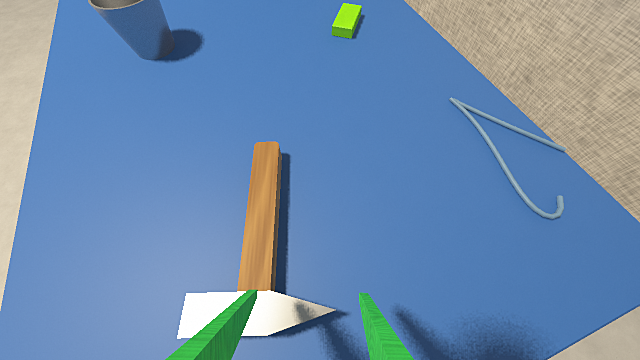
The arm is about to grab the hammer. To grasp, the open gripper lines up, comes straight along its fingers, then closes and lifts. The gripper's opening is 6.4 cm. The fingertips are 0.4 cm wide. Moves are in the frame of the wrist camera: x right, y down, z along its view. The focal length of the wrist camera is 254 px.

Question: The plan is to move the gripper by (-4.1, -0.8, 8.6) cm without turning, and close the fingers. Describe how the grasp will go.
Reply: It swings in the fingers, since they grip too far from its center of mass.
